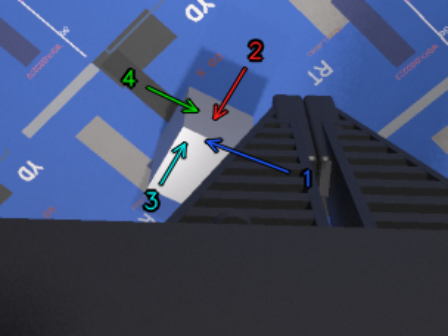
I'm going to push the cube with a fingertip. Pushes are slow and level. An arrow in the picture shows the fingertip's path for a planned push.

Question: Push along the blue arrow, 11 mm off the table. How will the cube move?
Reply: It slides along with almost no turn.
